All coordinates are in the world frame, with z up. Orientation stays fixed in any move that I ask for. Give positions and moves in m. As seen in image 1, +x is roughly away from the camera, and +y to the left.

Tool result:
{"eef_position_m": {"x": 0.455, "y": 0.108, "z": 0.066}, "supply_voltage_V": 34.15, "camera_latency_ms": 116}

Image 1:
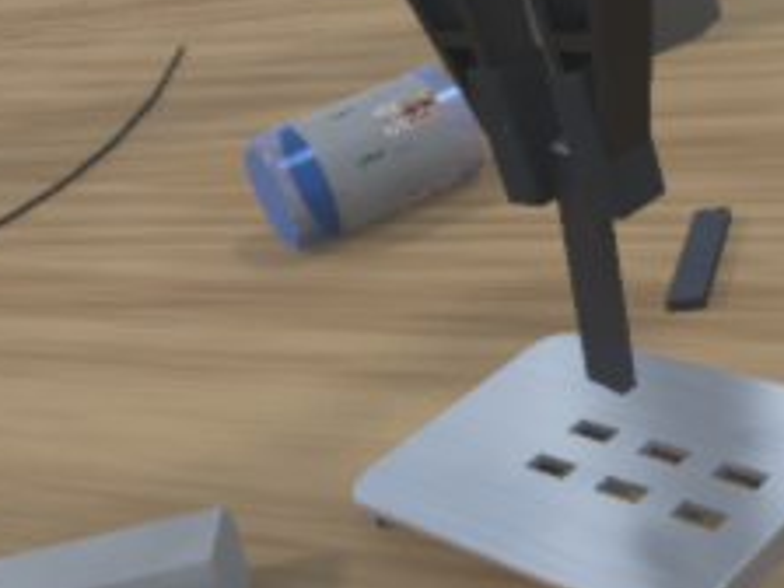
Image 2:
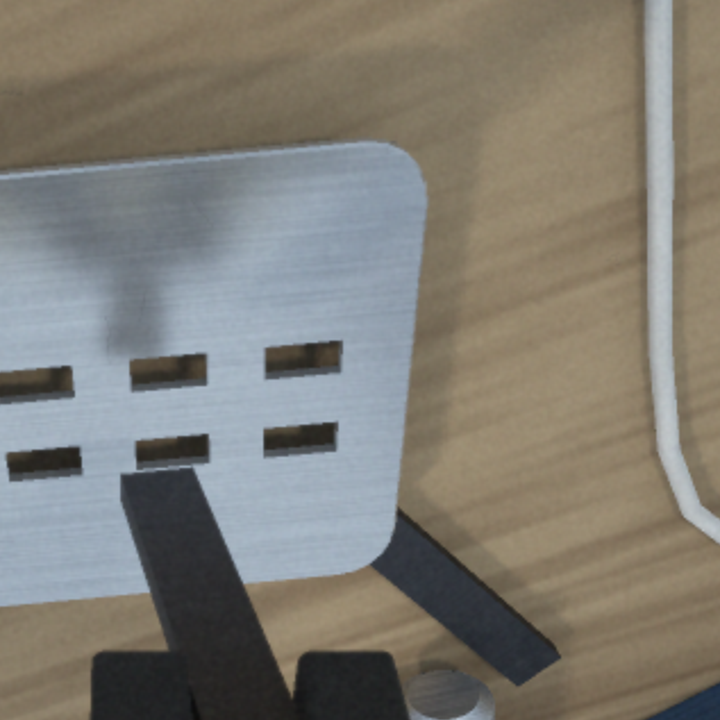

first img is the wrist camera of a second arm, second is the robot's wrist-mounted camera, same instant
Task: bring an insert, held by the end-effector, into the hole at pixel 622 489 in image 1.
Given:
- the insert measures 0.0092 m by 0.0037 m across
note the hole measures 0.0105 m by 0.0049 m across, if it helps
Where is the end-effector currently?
{"x": 0.455, "y": 0.108, "z": 0.066}
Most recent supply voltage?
34.15 V
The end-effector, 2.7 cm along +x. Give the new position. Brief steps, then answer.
Now at {"x": 0.455, "y": 0.108, "z": 0.066}
Move by {"x": 0.027, "y": 0.000, "z": 0.000}
x: 0.455 + 0.027 = 0.482
y: 0.108 + 0.000 = 0.108
z: 0.066 + 0.000 = 0.066
Answer: {"x": 0.482, "y": 0.108, "z": 0.066}
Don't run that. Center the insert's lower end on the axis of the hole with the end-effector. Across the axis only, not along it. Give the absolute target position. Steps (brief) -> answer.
Now at {"x": 0.455, "y": 0.108, "z": 0.066}
Move by {"x": -0.008, "y": 0.002, "z": 0.000}
x: 0.455 - 0.008 = 0.447
y: 0.108 + 0.002 = 0.110
z: 0.066 + 0.000 = 0.066
Answer: {"x": 0.447, "y": 0.110, "z": 0.066}
